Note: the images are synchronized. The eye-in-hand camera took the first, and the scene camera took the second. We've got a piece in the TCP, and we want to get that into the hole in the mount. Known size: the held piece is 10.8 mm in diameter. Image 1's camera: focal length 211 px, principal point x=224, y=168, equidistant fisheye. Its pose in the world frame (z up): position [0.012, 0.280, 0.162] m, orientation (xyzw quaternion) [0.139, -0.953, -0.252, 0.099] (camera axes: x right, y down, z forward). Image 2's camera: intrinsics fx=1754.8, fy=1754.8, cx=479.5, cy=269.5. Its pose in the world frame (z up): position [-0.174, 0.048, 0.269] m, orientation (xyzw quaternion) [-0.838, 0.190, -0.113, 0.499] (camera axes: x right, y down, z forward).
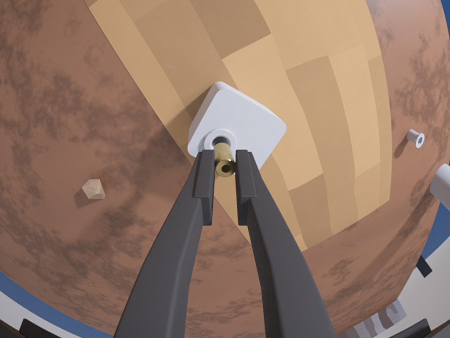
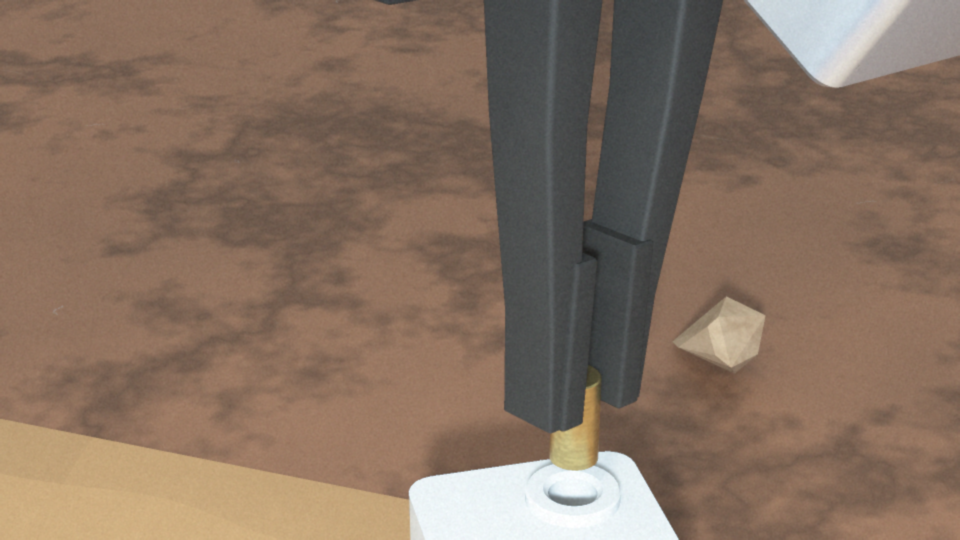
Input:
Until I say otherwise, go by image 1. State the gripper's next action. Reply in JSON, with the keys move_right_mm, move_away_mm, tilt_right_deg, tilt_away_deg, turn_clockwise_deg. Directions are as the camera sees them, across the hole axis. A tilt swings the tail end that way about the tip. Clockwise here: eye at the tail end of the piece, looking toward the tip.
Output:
{"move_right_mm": 0.0, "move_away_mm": 0.0, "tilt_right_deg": 0, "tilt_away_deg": 0, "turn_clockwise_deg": 0}
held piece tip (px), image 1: x=221, y=150
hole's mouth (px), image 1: x=220, y=145
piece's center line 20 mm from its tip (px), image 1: x=225, y=167
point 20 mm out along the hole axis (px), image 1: x=223, y=159
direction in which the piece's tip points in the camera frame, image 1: [-0.12, -0.51, 0.85]
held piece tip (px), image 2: x=573, y=456
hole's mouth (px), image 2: x=572, y=488
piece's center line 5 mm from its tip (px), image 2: x=574, y=437
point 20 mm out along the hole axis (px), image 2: x=575, y=413
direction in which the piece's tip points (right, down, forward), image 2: [0.00, 0.88, 0.47]
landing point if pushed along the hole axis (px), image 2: x=572, y=488
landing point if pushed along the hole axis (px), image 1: x=220, y=145
